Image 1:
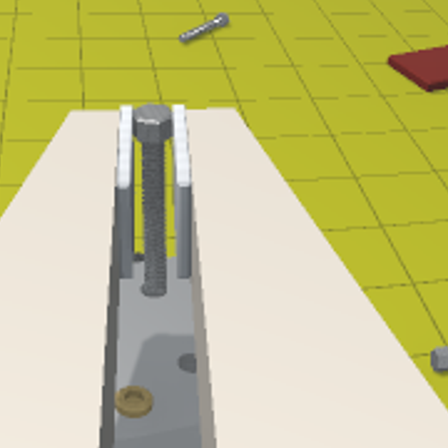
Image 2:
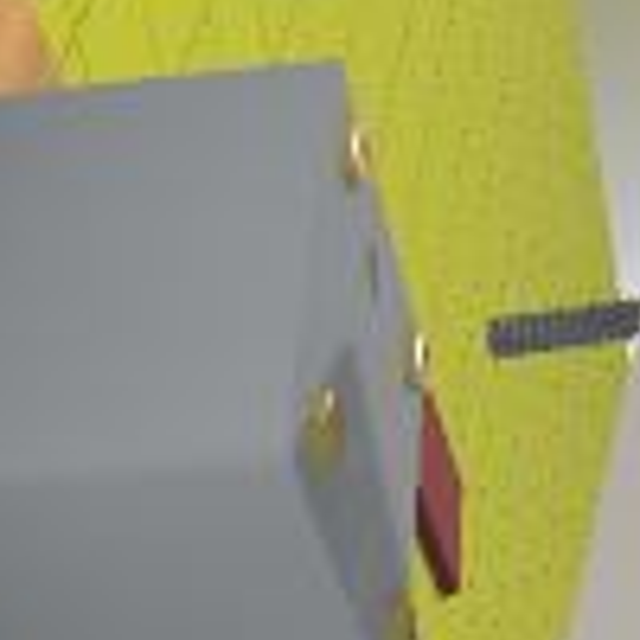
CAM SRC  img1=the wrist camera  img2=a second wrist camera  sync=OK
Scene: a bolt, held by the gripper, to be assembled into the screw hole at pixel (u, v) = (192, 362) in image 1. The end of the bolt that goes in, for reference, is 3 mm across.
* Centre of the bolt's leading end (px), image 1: (155, 287)
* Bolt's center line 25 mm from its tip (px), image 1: (153, 123)
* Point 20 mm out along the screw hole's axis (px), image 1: (202, 246)
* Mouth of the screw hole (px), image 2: (356, 456)
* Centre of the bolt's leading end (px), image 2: (489, 339)
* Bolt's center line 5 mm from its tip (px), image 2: (564, 328)
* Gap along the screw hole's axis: 9.4 mm
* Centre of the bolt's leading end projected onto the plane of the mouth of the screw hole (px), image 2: (350, 351)
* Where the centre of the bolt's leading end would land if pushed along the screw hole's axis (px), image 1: (152, 339)
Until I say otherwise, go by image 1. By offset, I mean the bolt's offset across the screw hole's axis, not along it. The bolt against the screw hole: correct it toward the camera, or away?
toward the camera
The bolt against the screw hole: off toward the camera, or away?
away
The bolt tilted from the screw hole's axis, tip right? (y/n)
Yes
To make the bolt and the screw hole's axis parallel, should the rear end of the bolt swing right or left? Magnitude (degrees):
Right, 3.2 degrees
